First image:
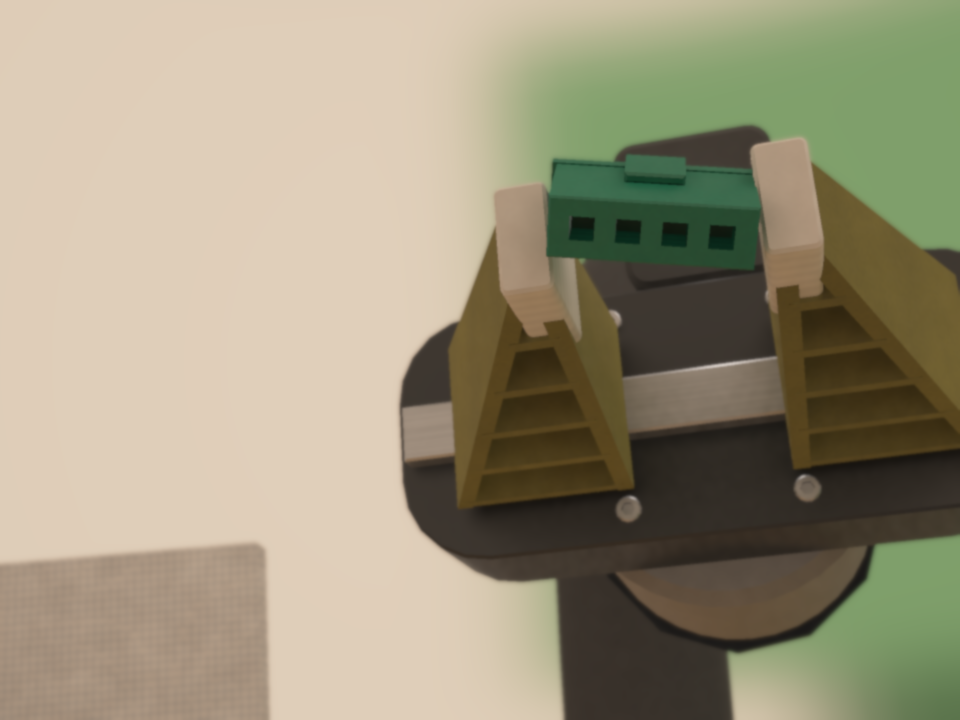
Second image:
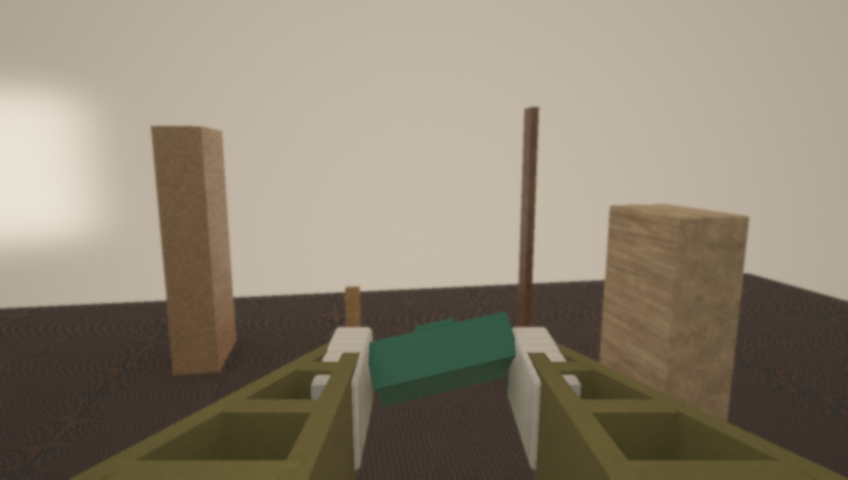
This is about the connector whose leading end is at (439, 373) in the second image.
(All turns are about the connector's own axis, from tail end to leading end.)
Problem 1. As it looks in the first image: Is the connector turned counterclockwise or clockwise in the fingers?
Clockwise

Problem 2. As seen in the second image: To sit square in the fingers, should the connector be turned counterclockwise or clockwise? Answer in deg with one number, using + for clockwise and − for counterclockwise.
13

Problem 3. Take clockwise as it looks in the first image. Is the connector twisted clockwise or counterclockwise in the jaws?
Clockwise
